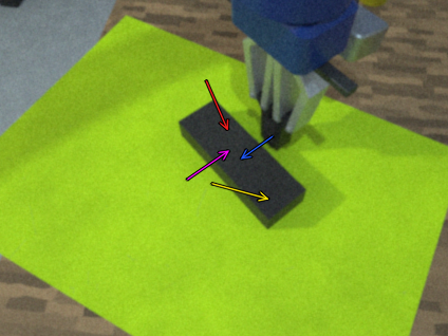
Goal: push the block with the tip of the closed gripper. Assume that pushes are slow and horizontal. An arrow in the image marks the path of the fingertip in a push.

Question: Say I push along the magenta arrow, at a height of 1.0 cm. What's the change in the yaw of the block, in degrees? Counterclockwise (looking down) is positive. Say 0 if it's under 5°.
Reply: -20

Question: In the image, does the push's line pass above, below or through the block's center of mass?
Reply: Above it

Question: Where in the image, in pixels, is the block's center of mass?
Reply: (239, 160)

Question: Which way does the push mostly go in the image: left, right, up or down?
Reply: right

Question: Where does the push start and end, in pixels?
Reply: From (187, 179) to (228, 151)
